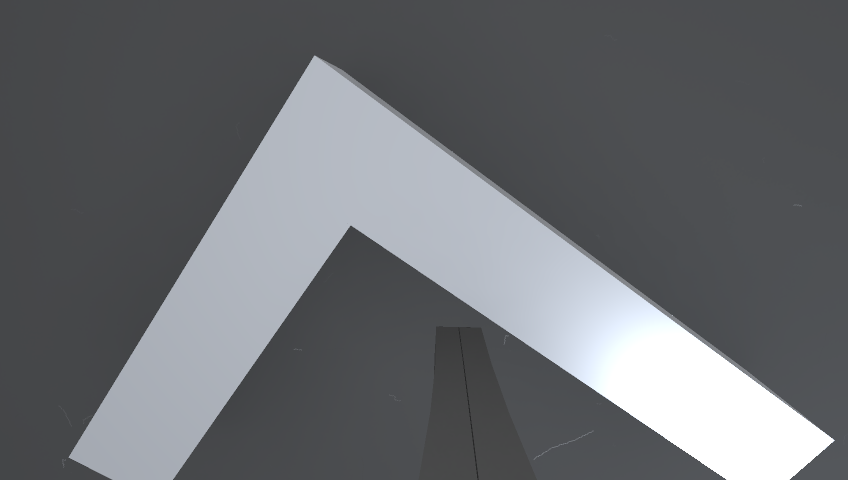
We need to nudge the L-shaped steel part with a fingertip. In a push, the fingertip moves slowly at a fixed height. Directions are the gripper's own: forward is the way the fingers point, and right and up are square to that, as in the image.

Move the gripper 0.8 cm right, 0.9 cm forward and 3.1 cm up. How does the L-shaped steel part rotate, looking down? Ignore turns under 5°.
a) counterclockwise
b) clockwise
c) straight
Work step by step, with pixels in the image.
The push goes from (456, 338) to (500, 206).
In the image, it goes mostly up.
The center of mass is at (430, 299). Projected to the push's height, it's at (431, 319).
The push's line passes right of the center of mass.
Pushing up, right of the center of mass, turns it counterclockwise.
Answer: a

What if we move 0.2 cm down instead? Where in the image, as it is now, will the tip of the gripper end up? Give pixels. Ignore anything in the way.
(456, 344)
